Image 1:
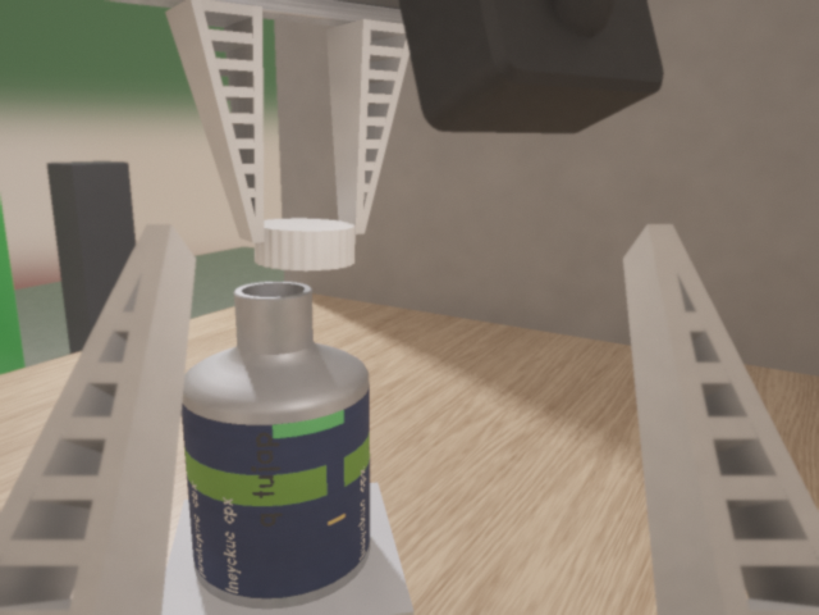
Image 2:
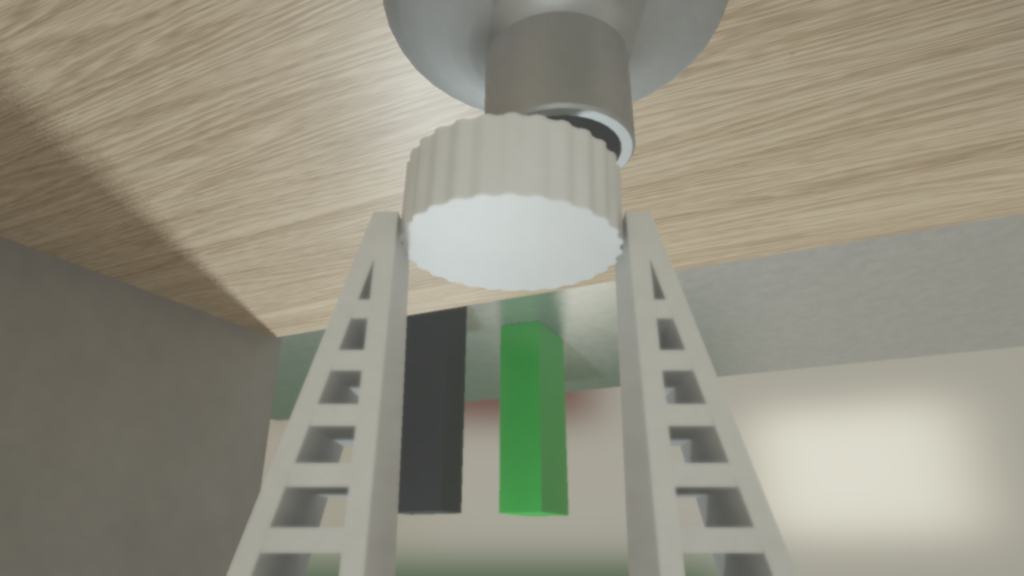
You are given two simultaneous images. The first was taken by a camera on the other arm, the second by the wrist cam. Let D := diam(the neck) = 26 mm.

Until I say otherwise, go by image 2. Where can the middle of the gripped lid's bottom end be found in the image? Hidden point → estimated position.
[513, 178]
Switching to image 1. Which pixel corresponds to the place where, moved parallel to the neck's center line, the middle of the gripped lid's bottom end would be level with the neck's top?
[306, 291]
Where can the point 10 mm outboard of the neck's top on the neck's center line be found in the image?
[272, 260]
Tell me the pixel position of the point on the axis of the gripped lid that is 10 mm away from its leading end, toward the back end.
[305, 230]
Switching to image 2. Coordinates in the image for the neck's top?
[559, 153]
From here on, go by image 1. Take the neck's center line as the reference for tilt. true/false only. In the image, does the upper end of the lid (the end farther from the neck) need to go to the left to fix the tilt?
true
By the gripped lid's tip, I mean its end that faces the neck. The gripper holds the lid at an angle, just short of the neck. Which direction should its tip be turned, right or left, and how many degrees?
Right, 2 degrees
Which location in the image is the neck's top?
[273, 289]
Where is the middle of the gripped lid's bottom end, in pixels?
[305, 261]
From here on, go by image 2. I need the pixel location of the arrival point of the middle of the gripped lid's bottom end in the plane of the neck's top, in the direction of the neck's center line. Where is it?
[513, 122]
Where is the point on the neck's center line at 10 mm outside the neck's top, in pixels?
[560, 204]
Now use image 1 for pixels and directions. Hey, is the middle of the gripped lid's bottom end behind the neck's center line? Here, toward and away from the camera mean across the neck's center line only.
No
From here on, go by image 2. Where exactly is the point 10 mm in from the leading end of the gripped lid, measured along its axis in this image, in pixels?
[511, 237]
